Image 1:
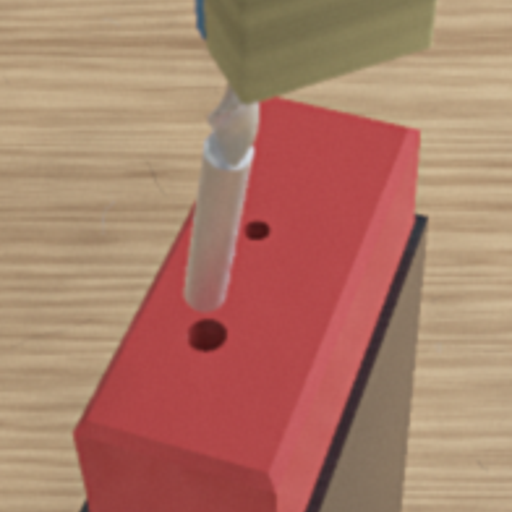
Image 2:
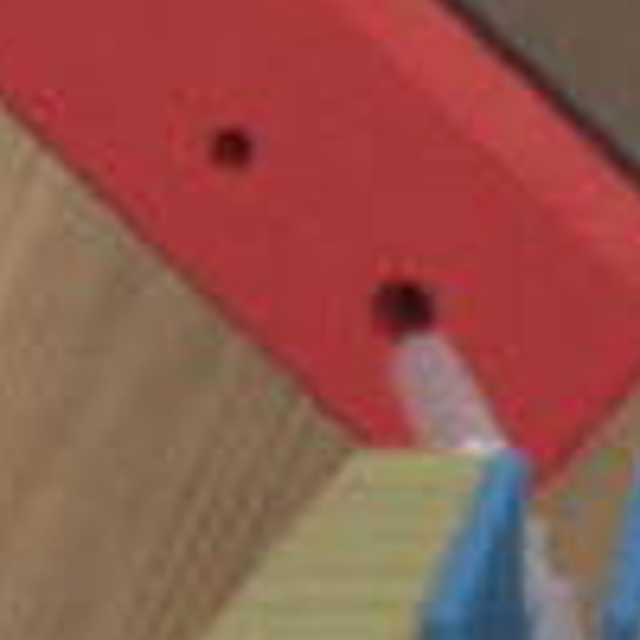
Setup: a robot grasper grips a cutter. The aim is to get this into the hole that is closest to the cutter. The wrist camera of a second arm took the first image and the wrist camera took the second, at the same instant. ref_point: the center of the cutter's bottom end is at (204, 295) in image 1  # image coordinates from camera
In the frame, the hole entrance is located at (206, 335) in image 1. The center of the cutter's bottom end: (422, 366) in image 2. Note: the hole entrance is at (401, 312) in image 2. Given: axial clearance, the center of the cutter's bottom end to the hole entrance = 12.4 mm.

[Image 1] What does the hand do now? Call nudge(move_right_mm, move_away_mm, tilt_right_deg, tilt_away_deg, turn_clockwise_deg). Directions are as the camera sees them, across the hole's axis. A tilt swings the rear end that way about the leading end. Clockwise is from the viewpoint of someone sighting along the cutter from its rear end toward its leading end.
nudge(-0.2, 3.7, -6, 14, 0)
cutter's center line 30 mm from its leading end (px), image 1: (226, 160)
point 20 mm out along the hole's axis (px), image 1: (197, 228)
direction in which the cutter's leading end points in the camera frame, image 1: [-0.13, 0.49, 0.86]
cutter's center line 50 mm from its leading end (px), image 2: (522, 563)
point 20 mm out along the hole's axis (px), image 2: (355, 379)
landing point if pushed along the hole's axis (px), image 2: (447, 325)
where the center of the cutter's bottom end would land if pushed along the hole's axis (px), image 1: (210, 358)
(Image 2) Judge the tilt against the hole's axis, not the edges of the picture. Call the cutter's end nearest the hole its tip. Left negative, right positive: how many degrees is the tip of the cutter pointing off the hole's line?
-15°
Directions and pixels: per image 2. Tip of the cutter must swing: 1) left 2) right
2
